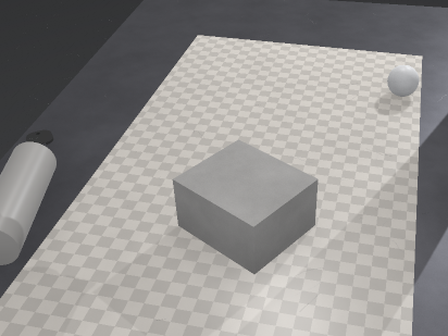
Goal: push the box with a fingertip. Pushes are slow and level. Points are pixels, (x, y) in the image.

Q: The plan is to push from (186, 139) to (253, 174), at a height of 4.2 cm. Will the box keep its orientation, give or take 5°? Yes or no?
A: No
